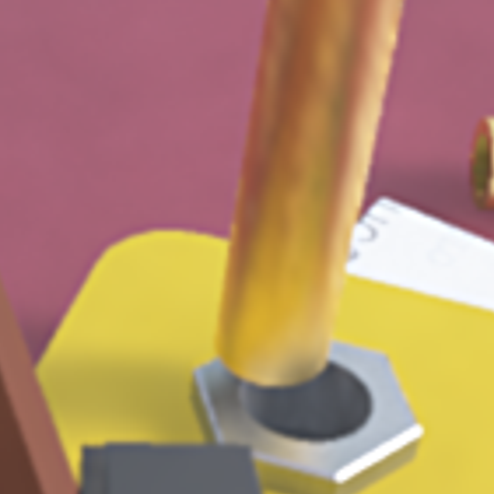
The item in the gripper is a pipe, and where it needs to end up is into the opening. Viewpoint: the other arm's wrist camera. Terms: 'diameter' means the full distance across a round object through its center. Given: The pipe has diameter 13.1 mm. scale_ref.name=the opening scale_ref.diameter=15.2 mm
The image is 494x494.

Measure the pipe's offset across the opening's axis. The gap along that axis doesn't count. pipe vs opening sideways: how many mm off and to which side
4.9 mm, left
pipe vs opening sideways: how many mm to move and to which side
4.9 mm, right
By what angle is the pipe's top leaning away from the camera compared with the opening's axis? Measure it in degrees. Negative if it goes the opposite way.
-3.0
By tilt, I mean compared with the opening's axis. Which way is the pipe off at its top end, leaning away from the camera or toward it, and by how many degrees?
Toward the camera, 3.0°
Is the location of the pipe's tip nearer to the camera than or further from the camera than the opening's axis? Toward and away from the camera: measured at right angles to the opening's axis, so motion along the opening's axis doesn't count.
further
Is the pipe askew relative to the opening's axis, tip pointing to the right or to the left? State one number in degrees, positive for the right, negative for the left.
-1.0
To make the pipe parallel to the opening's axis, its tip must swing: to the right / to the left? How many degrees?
right, 1.0°
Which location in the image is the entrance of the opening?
(306, 397)
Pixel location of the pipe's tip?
(271, 346)
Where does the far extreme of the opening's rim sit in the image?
(313, 355)
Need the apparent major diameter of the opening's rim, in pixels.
135 px
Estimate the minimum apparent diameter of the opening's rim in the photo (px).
86 px
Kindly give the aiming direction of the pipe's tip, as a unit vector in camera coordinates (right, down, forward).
[-0.05, 0.70, 0.72]
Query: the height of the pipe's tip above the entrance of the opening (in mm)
4.1 mm
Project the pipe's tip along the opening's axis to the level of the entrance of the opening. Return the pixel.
(266, 373)
